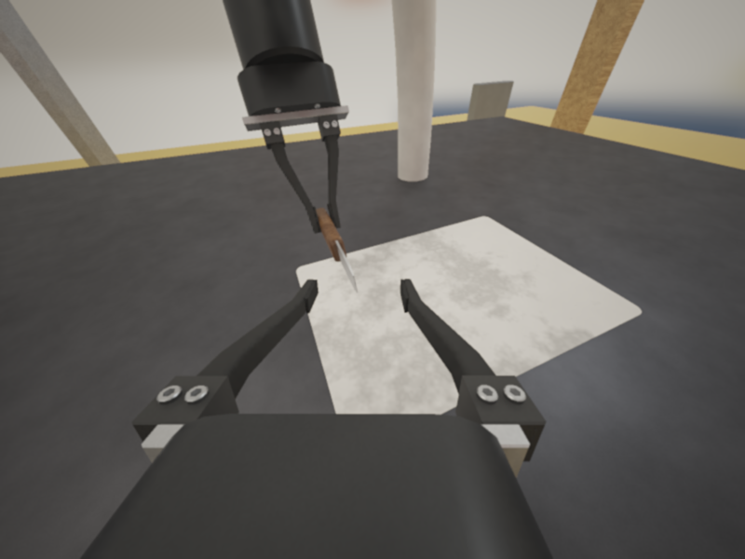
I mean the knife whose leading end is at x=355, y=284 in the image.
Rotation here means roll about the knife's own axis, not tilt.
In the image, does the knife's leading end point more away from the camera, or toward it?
Toward
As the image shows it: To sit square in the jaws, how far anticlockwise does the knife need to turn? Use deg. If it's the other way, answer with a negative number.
-5
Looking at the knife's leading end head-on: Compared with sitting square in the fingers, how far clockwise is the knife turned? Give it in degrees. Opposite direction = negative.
-5
